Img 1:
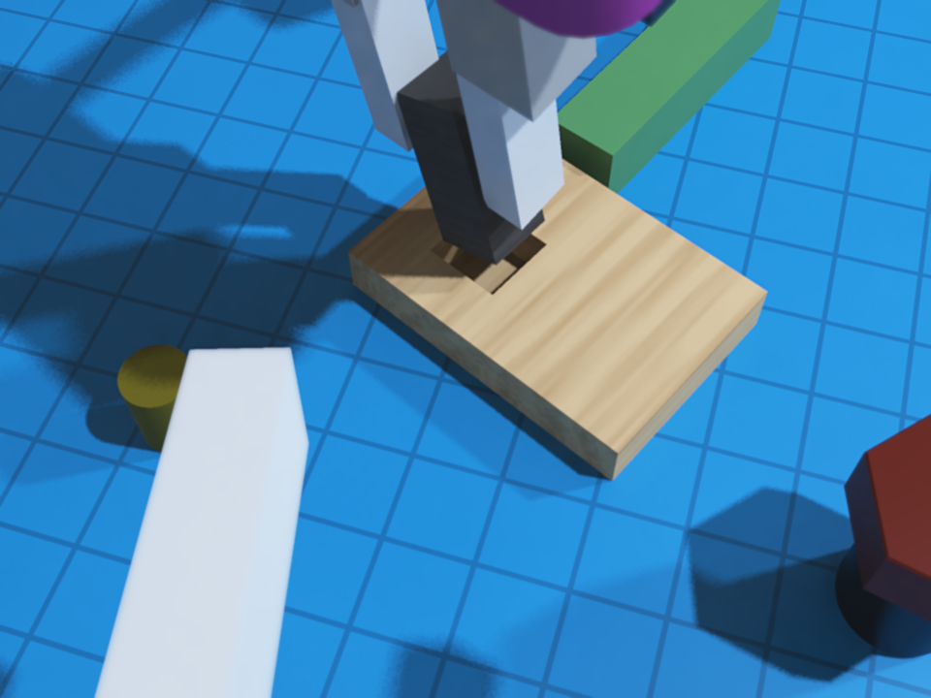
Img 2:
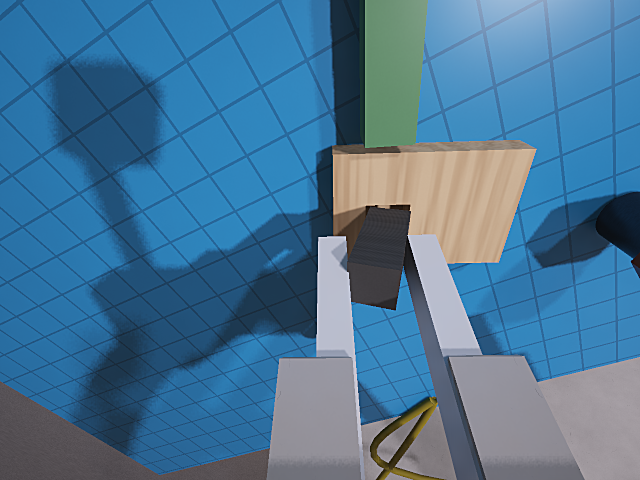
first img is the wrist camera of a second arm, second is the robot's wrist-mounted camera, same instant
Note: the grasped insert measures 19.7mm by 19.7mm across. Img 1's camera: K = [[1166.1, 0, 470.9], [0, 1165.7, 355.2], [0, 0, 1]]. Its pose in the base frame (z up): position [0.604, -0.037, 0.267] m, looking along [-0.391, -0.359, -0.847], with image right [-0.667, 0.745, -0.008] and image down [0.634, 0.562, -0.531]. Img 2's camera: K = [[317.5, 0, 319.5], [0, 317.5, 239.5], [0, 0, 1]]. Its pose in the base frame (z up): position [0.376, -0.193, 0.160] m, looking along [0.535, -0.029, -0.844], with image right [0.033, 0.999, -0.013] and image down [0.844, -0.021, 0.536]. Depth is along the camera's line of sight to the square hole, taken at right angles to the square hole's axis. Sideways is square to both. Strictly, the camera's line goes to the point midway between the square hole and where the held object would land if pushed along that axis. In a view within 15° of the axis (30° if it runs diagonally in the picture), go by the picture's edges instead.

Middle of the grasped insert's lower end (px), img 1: [493, 230]
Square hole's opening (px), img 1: [488, 247]
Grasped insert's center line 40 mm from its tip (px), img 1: [459, 107]
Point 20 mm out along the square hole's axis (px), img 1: [489, 199]
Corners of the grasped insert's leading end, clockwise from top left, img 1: [443, 240], [491, 198], [545, 220], [496, 265]
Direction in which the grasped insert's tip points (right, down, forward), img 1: [0.22, 0.68, 0.70]
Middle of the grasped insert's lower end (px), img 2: [388, 226]
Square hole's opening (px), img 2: [386, 224]
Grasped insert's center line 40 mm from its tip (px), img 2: [375, 274]
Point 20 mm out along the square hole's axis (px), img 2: [393, 245]
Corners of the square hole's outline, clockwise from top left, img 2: [365, 205], [410, 204], [405, 241], [363, 242]
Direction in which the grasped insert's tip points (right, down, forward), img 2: [0.31, -0.51, 0.80]
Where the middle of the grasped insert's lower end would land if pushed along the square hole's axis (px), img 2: [386, 221]
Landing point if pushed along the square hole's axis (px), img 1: [493, 243]

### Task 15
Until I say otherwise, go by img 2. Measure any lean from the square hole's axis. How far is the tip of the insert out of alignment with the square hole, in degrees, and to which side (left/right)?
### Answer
16 degrees, right

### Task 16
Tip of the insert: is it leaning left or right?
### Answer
Right.

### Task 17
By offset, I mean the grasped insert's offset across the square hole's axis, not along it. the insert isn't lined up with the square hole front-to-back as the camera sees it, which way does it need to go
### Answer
back, away from the camera

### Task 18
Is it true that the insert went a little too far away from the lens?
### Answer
No

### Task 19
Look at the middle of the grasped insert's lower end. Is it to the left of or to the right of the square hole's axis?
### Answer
Right

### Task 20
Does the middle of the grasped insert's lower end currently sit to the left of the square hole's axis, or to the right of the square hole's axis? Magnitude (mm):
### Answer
Right, 0.8 mm

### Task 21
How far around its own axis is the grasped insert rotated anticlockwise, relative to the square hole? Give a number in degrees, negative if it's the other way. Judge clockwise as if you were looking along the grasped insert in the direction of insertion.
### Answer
0
